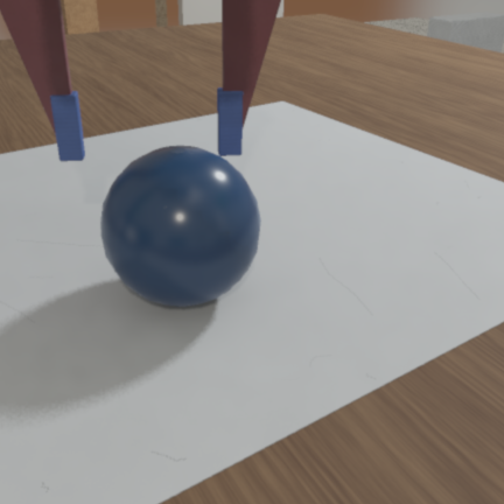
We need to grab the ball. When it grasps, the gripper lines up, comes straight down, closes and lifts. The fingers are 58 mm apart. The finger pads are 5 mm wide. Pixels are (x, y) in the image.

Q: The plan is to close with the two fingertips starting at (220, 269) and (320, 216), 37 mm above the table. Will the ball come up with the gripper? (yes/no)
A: no
